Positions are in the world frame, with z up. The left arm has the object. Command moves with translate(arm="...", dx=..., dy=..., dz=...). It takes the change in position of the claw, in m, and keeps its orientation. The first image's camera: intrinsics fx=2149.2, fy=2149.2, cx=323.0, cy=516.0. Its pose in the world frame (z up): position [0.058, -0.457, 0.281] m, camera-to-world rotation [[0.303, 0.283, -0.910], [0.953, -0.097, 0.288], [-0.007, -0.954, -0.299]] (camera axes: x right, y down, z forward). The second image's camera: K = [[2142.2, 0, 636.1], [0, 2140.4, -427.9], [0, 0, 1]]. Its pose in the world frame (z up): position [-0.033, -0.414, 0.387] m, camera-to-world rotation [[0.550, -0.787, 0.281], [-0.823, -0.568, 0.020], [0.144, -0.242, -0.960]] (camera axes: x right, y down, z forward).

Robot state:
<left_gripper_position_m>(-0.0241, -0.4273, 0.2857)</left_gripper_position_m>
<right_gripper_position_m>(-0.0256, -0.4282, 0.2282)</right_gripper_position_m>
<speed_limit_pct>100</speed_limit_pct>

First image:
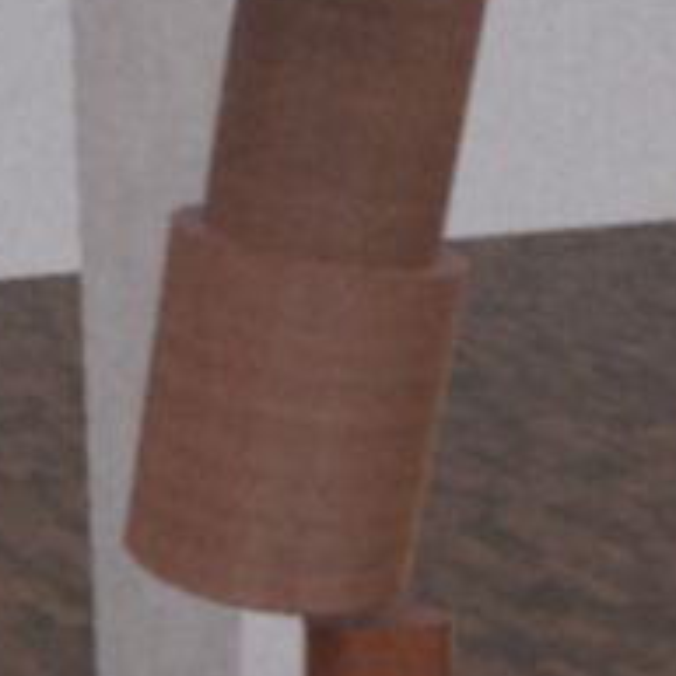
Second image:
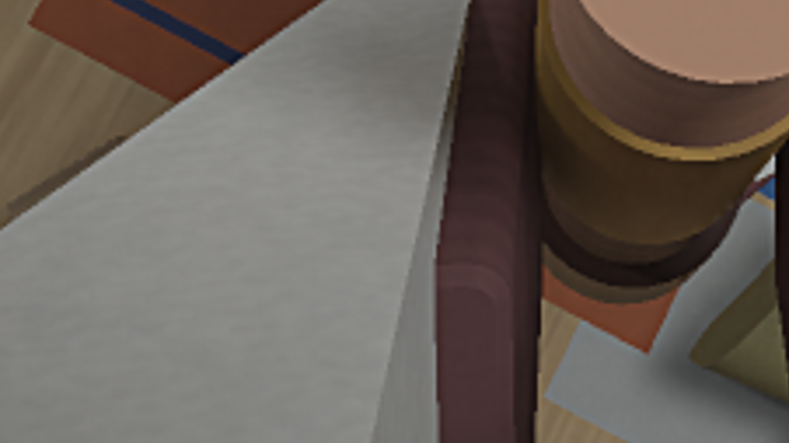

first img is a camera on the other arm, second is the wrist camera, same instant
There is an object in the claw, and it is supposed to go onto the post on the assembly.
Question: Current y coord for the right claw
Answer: -0.4282

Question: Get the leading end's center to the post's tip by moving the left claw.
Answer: translate(arm="left", dx=0.0032, dy=0.0040, dz=-0.0018)
